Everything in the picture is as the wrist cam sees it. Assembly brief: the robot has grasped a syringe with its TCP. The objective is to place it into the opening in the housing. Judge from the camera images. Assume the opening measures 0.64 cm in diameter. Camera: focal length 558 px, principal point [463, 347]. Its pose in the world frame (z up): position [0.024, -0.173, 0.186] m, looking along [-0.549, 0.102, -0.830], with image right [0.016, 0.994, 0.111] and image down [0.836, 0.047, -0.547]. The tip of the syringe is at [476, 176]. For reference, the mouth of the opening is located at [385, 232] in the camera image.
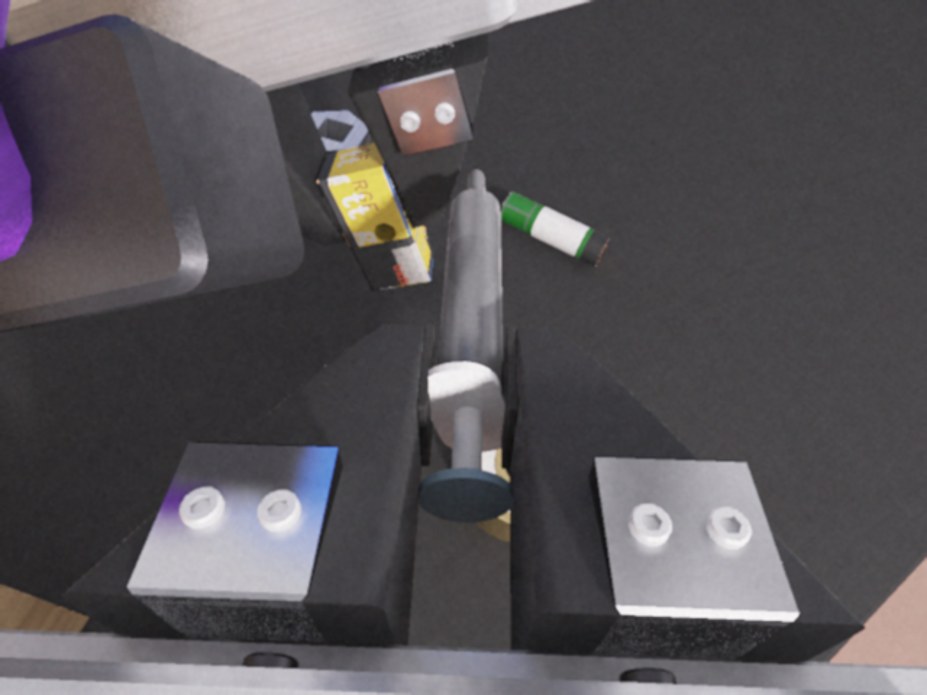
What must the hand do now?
Shift the syringe 0.0219 m left and 0.0263 m farther from the camera. Then slide it straight in.
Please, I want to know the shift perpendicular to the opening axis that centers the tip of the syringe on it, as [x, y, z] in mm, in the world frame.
[2.2, -23.2, -25.1]
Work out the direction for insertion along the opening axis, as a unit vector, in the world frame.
[-0.99, 0.07, -0.15]
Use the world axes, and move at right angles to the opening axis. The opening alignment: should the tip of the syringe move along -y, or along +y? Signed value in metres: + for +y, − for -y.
-0.0232
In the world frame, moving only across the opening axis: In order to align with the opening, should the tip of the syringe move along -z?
Yes
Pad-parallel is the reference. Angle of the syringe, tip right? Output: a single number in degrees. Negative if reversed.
0
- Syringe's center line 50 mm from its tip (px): [471, 319]
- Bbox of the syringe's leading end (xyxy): [468, 169, 484, 183]
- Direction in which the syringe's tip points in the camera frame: [0.03, -0.74, 0.67]
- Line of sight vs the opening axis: 37°
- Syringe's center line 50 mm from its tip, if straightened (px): [471, 319]
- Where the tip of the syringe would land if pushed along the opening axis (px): [476, 162]
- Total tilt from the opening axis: 0°
